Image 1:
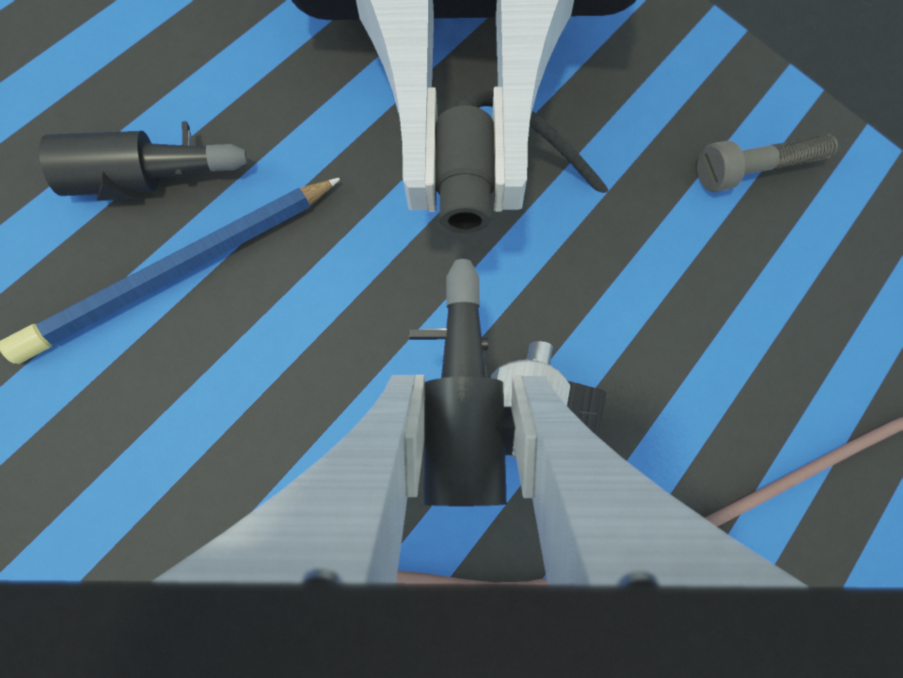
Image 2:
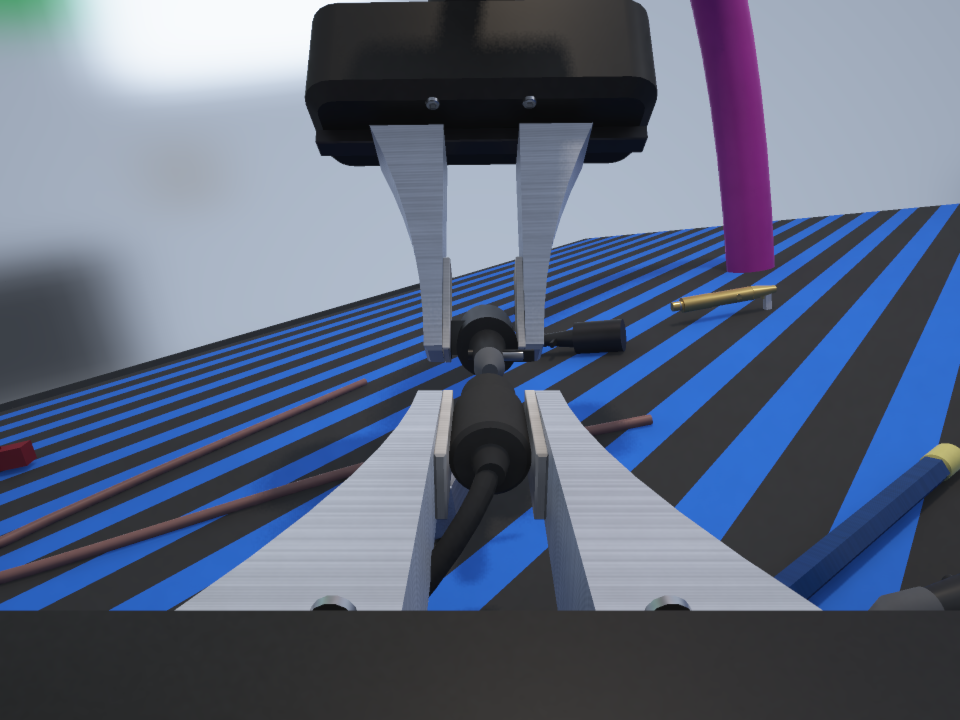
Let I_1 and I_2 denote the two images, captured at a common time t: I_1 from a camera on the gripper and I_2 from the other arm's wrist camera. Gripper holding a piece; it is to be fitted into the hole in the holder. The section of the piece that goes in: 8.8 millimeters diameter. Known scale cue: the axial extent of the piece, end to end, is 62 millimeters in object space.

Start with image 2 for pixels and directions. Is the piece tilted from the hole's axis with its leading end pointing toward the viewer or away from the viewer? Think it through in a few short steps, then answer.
Leading end at [489, 371]
50 mm back along its center line: [486, 337]
If it were straight, that would be at [487, 322]
The difference has a component of 14.8 px away from the viewer
At about 2.73 px/mm, that's 14.8 / 2.73 = 5.4 mm
Its rear end leans asin(5.4 / 50) = 6° that way, so its leading end points toward the viewer
=> Toward
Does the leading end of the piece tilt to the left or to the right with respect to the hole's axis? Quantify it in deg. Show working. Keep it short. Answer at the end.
Leading end at [489, 371]
50 mm back along its center line: [486, 337]
If it were straight, that would be at [487, 322]
The difference has a component of 2.0 px to the left
At about 2.84 px/mm, that's 2.0 / 2.84 = 0.7 mm
Its rear end leans asin(0.7 / 50) = 1° that way, so its leading end points to the right
=> 1° right
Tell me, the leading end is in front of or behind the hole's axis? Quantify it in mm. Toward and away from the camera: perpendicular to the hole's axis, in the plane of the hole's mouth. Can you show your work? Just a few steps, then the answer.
Image 2: leading end at [489, 371], hole at [488, 398]
Image 1: leading end at [462, 262], hole at [464, 221]
Let g be the gap along the axis, d the offset away from image 2's camera, and s the offset to the right in image 2
s ≈ 0.7 mm
In image 2 it looks 7.3 mm out along the axis: 0.39 g - 0.92 d + 0.01 s = 7.3
In image 1 it looks 10.6 mm out along the axis: 0.86 g + 0.51 d - 0.02 s = 10.6
Solving: g = 13.6 mm, d = -2.2 mm
=> 2.2 mm in front
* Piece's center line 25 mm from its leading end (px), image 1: [463, 354]
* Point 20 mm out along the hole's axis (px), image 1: [465, 287]
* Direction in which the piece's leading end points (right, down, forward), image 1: [-0.01, -0.97, 0.22]
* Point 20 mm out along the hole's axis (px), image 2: [487, 371]
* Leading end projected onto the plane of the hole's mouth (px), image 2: [490, 390]
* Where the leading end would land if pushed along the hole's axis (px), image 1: [462, 217]
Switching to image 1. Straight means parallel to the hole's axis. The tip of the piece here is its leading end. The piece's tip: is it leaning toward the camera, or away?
toward
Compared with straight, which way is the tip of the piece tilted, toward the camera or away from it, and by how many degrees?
Toward the camera, 6°
